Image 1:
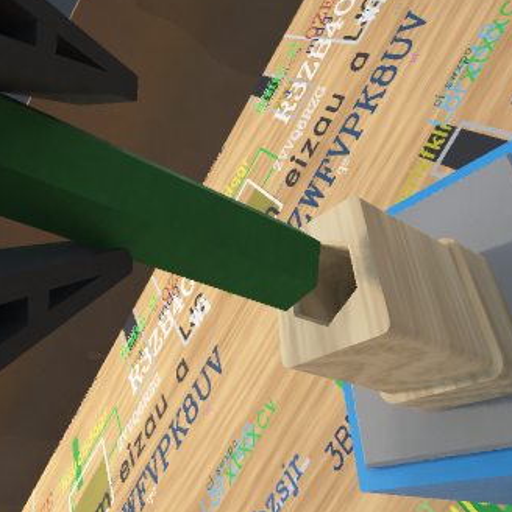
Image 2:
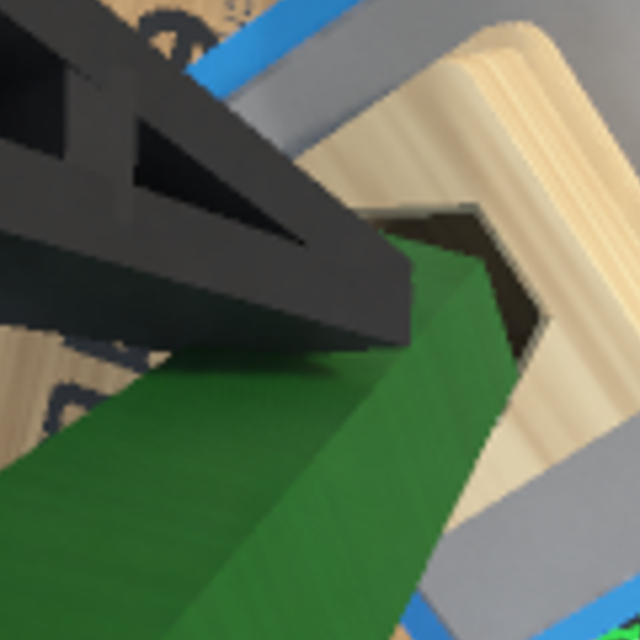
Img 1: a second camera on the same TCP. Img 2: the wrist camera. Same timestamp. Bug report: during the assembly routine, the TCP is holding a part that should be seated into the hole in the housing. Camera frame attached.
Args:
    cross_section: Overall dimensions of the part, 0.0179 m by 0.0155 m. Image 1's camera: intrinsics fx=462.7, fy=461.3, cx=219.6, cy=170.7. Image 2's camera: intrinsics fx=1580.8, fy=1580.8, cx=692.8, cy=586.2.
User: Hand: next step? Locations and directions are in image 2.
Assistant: Twist the part 17 degrees counterclockwise, as seen from its rear end. Then push it straight in.
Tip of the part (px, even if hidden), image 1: (294, 269)
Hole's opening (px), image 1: (320, 280)
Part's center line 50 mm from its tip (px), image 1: (65, 177)
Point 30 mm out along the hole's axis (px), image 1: (208, 235)
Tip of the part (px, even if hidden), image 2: (403, 343)
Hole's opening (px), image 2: (422, 321)
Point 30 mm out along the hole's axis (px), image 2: (341, 414)
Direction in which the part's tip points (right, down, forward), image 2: [0.01, -0.35, 0.94]
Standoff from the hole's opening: 8.1 mm
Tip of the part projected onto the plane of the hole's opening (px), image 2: (422, 322)
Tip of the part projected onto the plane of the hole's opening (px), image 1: (321, 279)
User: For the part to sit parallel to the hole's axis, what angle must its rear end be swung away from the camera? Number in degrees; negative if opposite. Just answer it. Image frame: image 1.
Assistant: 0
